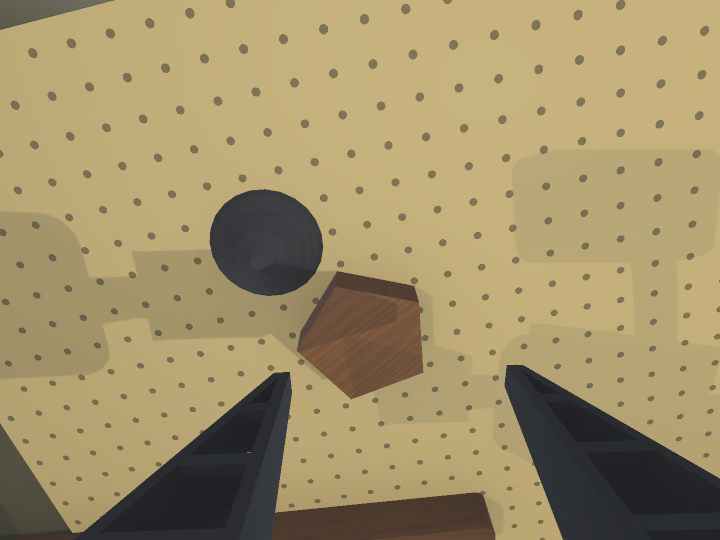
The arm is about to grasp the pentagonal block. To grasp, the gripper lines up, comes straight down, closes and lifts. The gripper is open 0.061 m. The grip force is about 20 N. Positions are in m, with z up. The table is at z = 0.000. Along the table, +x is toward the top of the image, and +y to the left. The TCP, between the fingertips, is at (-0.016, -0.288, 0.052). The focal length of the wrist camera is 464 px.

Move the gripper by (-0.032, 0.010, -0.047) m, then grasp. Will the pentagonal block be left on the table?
Yes

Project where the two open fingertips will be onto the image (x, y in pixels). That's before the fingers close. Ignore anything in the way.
(285, 376) and (436, 372)

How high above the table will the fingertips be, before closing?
0.005 m
